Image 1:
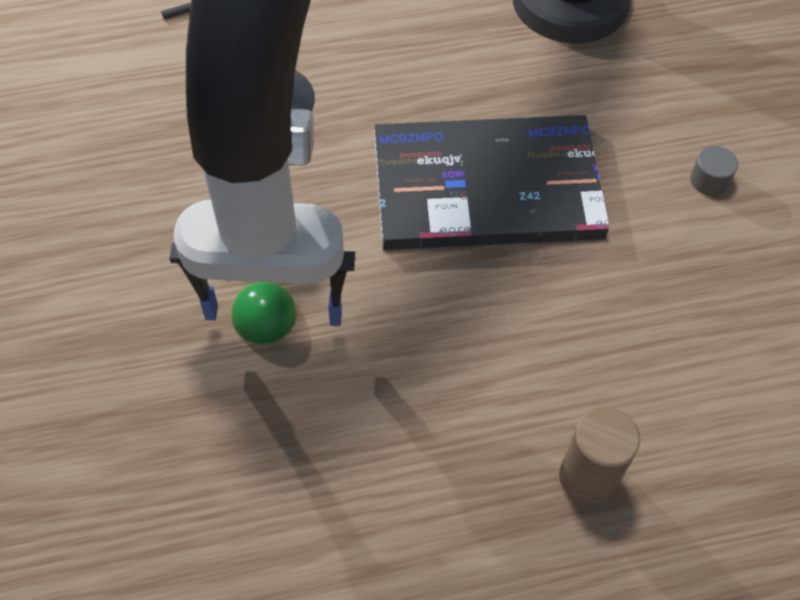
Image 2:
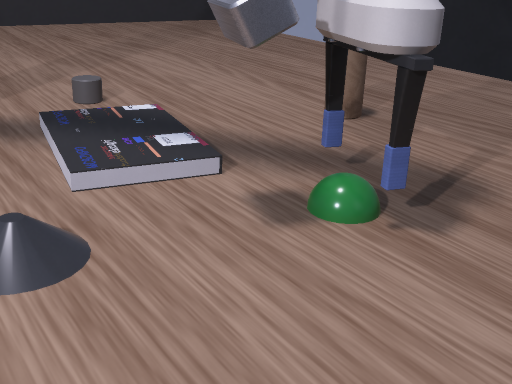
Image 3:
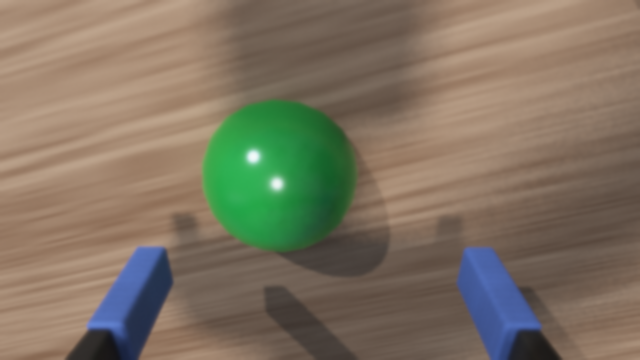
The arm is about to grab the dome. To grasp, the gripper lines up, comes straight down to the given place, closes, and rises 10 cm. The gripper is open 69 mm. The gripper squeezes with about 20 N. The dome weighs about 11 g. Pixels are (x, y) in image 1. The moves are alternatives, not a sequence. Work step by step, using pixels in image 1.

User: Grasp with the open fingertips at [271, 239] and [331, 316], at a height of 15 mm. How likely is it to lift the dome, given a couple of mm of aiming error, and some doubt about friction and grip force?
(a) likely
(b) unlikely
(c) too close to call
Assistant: Way in: clear.
Between the pads: nothing. They close 11 mm to the side of it.
Answer: b

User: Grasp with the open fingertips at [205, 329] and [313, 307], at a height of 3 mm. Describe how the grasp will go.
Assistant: Way in: clear.
The fingers overlap it by 18 mm from their tips.
Width at the pads: 40 mm
Once gripped, the pads press on it about 15° from head-on.
Weight: about 11 g
Center of mass: [262, 308], 4 mm horizontally from the middle of where it's gripped
The pads can hold that.
Answer: It's held firmly, and lifts cleanly.

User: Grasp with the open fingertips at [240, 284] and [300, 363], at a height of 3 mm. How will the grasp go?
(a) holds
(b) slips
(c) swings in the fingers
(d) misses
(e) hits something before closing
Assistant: Way in: clear.
The fingers overlap it by 18 mm from their tips.
Width at the pads: 41 mm
Once gripped, the pads press on it about 15° from head-on.
Weight: about 11 g
Center of mass: [262, 308], 1 mm horizontally from the middle of where it's gripped
The pads can hold that.
Answer: a
